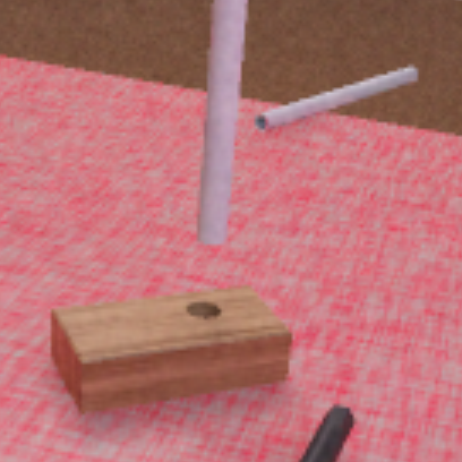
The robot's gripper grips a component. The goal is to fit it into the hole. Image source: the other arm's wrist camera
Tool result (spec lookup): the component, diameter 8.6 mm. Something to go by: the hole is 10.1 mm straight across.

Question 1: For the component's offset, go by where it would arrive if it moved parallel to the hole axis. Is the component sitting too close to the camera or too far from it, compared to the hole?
Too far

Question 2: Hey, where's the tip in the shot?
(211, 238)

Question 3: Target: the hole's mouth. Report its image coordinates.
(203, 309)

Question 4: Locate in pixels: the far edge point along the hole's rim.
(204, 301)

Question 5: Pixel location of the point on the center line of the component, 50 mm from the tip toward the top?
(225, 65)

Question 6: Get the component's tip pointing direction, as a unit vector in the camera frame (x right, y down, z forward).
[-0.10, 0.88, 0.47]

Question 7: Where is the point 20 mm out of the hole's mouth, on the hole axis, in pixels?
(208, 246)

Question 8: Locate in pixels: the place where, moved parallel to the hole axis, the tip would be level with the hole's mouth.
(206, 303)

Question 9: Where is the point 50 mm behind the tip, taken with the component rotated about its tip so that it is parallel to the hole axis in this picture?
(225, 65)
